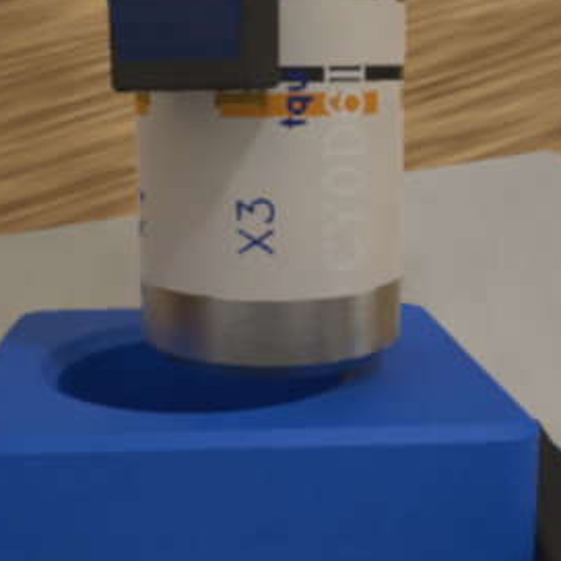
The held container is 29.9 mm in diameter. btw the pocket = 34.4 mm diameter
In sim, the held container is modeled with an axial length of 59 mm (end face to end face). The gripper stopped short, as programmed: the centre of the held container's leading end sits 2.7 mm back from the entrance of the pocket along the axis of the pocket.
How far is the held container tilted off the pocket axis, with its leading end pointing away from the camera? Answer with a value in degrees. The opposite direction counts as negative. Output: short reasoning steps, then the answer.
If it were straight, the held container would be seen about 74° from end-on
It's seen about 74° from end-on
Its rear end leans 74 - 74 = 0°
So: 0

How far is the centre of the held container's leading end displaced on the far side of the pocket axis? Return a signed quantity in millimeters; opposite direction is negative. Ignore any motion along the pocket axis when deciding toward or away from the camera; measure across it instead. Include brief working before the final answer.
Leading end at (270, 344), pocket at (199, 358)
Gap along the axis ≈ 2.7 mm
Pushed straight in, it lands at (270, 365)
Its miss has a component of 8.4 px closer to the camera
Scale that way ≈ 2.49 px/mm
Offset = 8.4 / 2.49 = 3.4 mm
So: -3.4

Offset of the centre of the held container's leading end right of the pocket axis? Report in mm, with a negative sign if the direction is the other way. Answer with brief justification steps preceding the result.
Leading end at (270, 344), pocket at (199, 358)
Gap along the axis ≈ 2.7 mm
Pushed straight in, it lands at (270, 365)
Its miss has a component of 71.2 px right
Scale that way ≈ 8.35 px/mm
Offset = 71.2 / 8.35 = 8.5 mm
So: 8.5

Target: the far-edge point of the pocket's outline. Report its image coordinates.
(203, 322)

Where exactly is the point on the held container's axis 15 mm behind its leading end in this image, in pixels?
(269, 217)

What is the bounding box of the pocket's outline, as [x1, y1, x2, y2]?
[56, 322, 341, 406]

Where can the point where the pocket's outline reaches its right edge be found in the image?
(340, 356)

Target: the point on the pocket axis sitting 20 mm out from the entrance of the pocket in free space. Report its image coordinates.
(195, 194)

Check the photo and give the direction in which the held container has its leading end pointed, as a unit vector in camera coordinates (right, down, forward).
[0.02, 0.99, 0.17]
